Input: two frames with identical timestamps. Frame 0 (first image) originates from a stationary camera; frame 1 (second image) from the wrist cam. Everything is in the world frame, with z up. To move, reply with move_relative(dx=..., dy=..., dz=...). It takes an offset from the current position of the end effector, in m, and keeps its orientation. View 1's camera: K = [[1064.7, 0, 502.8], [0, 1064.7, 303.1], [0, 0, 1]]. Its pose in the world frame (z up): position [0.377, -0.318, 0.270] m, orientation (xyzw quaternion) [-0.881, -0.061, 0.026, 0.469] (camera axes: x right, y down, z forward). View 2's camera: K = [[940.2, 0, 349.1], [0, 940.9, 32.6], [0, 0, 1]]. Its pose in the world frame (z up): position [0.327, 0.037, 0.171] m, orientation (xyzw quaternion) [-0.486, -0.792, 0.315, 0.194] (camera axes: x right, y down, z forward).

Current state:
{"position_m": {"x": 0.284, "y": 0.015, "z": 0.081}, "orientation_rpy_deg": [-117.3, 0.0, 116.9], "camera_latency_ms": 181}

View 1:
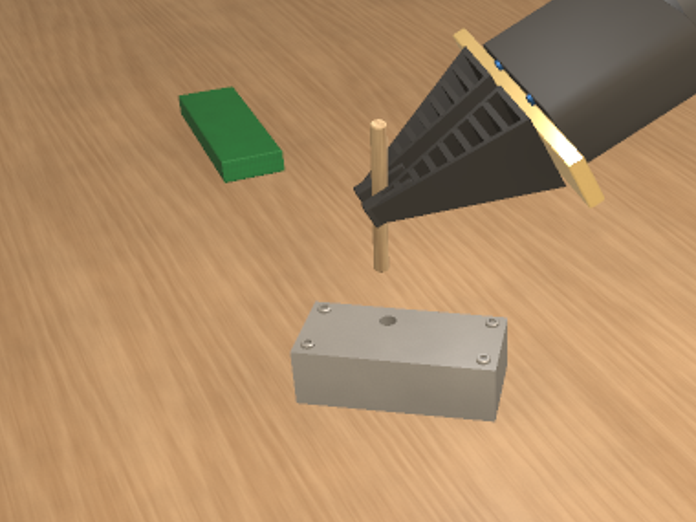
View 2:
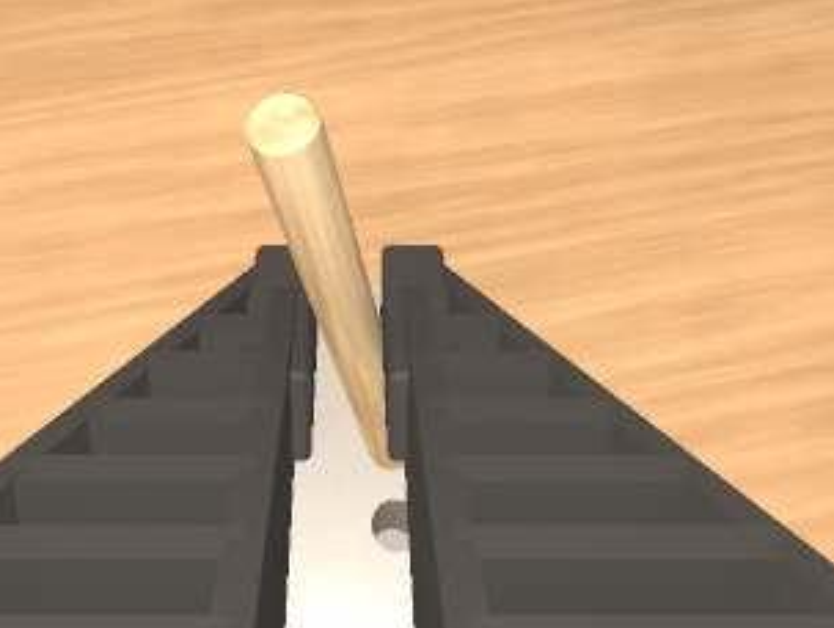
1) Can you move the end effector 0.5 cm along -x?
move_relative(dx=-0.005, dy=0.000, dz=0.000)
